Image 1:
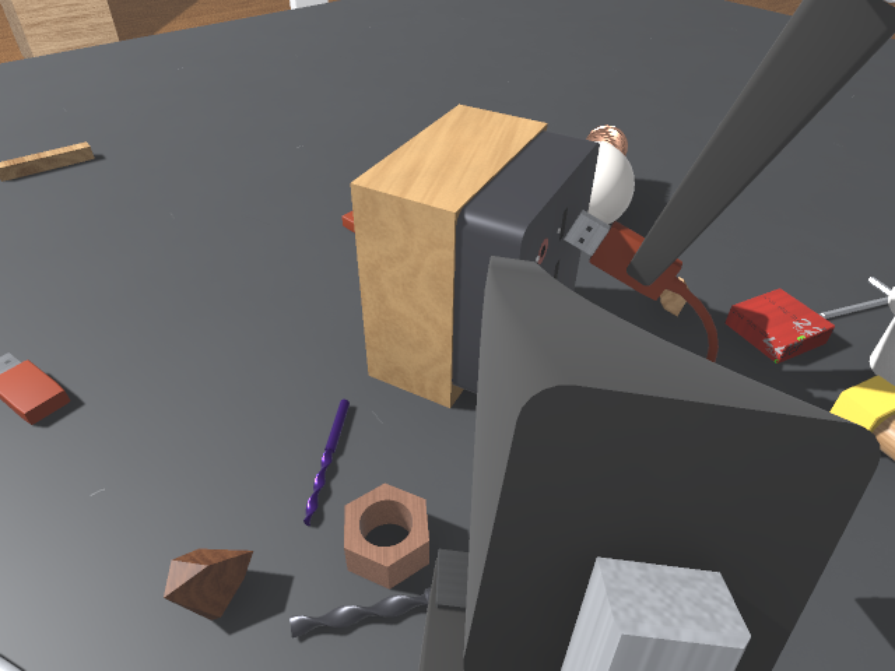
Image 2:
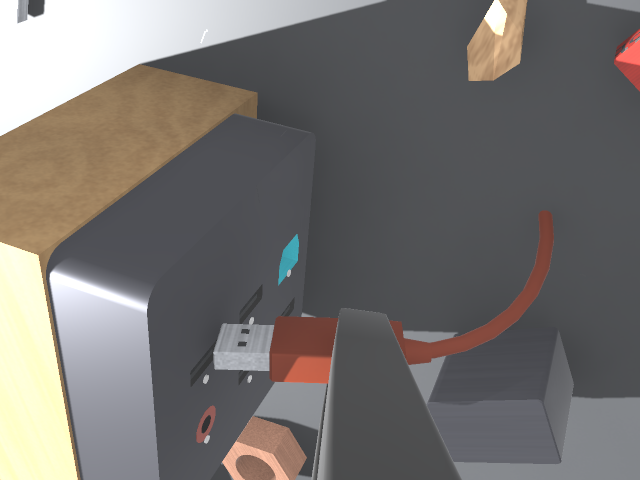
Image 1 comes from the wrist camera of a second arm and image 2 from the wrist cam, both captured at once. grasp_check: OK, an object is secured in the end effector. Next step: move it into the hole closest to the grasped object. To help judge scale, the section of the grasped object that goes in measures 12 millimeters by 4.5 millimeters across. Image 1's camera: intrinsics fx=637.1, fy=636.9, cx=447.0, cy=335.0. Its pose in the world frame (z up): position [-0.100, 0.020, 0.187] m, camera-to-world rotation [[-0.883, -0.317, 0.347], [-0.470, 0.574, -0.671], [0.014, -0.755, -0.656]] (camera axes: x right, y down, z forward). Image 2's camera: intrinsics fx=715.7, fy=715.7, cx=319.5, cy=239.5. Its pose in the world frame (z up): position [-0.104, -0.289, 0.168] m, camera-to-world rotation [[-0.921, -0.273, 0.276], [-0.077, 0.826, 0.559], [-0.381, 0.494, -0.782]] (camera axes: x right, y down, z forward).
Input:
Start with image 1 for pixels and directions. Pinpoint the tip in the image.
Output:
[572, 224]
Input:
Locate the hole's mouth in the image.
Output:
[563, 224]
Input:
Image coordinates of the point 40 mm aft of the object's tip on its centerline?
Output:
[668, 281]
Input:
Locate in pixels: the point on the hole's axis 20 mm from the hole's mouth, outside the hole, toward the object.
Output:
[617, 238]
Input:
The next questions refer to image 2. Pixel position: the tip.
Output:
[218, 345]
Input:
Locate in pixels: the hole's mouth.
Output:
[204, 362]
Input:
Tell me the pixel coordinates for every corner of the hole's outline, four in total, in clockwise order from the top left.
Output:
[218, 337], [218, 352], [190, 387], [190, 371]
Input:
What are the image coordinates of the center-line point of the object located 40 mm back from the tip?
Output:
[401, 351]
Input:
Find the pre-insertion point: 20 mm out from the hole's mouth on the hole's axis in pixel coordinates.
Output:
[287, 392]
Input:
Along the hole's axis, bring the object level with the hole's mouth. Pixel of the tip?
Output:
[208, 342]
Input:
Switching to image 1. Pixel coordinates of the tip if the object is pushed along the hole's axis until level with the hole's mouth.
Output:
[567, 222]
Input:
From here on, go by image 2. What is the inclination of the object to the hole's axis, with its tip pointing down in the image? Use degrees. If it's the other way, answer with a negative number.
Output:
+18
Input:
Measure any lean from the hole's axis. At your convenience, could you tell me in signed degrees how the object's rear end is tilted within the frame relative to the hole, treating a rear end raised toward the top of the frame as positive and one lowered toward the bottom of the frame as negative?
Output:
+18°
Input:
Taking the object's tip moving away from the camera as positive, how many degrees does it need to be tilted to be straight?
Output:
11°
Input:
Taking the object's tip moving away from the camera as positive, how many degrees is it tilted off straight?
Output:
-11°
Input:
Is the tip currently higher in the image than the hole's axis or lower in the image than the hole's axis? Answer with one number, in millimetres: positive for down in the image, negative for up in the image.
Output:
-4.2
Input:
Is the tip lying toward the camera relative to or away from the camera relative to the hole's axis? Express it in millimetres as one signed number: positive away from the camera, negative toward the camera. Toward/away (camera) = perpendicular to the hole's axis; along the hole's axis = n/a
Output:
-2.0
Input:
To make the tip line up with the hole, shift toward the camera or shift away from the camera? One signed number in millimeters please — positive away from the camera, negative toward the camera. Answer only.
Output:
+2.0
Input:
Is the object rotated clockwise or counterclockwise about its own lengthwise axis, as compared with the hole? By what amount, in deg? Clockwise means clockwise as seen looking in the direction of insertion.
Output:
Clockwise, 10 degrees
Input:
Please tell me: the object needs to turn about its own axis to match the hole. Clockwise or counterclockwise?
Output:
Counterclockwise
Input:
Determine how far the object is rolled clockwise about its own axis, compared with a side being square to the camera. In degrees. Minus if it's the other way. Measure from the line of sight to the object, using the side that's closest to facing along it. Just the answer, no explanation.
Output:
-32
